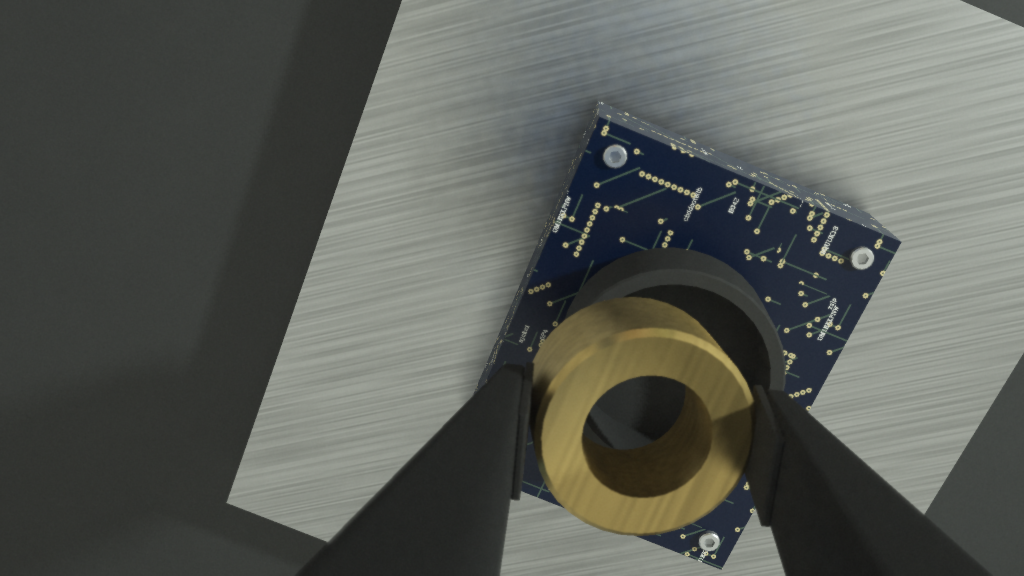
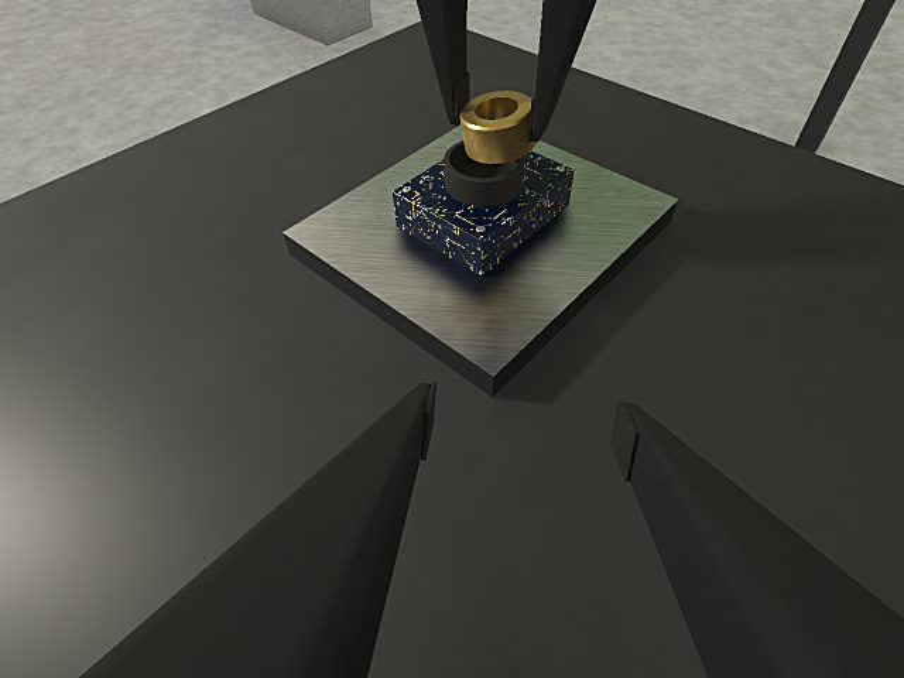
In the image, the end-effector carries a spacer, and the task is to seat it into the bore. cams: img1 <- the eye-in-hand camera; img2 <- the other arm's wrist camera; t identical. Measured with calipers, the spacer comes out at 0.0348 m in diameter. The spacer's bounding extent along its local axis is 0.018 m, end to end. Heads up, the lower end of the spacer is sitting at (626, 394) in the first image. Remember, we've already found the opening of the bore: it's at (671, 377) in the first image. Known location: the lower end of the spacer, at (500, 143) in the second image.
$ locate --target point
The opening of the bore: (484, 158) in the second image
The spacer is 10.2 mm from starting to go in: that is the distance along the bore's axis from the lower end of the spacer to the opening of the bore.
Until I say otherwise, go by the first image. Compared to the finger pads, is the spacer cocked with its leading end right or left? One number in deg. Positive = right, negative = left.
-8
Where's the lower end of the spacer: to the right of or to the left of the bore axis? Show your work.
Leading end at (626, 394), bore at (671, 377)
Gap along the axis ≈ 10.2 mm
Pushed straight in, it lands at (624, 371)
Its miss has a component of 45.2 px left
Scale that way ≈ 5.58 px/mm
Offset = 45.2 / 5.58 = 8.1 mm
Final answer: Left
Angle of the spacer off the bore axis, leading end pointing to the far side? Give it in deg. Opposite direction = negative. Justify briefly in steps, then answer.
If it were straight, the spacer would be seen about 24° from end-on
It's seen about 24° from end-on
Its rear end leans 24 - 24 = 0°
Final answer: 0
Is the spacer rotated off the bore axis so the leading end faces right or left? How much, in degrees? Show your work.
Leading end at (626, 394)
10 mm back along its center line: (637, 417)
If it were straight, that would be at (628, 419)
The difference has a component of 8.9 px right
At about 6.23 px/mm, that's 8.9 / 6.23 = 1.4 mm
Its rear end leans asin(1.4 / 10) = 8° that way, so its leading end points left
Final answer: 8° left
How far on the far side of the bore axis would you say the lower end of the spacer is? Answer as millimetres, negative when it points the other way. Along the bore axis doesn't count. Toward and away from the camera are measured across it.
-2.4
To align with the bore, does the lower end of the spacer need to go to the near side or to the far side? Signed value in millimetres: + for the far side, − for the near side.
2.4
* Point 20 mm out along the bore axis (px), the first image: (681, 426)
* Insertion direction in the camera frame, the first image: [0.07, -0.30, 0.95]
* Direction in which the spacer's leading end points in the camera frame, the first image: [-0.07, -0.26, 0.96]
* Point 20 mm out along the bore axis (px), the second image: (485, 120)
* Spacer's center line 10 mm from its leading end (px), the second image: (498, 124)
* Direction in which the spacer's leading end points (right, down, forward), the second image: [0.17, 0.64, 0.75]
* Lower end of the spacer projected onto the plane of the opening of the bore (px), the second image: (499, 161)
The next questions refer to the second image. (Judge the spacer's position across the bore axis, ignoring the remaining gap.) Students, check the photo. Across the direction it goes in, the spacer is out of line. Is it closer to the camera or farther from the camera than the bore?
Closer
